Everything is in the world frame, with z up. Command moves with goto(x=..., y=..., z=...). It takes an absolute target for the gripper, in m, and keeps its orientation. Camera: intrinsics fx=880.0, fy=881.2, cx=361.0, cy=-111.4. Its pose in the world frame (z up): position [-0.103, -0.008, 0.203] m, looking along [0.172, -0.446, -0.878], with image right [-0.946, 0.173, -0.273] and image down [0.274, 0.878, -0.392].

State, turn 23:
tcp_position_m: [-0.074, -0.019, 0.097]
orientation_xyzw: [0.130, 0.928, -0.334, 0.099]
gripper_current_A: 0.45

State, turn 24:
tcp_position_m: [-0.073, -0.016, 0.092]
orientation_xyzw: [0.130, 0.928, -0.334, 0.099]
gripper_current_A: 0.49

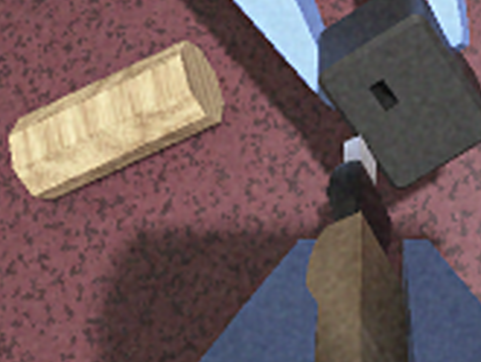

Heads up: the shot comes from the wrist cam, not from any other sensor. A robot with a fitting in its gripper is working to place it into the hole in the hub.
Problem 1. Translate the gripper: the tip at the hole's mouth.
goto(x=-0.074, y=-0.027, z=0.072)
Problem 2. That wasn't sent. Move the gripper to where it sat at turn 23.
goto(x=-0.074, y=-0.019, z=0.097)
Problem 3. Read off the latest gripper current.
0.49 A
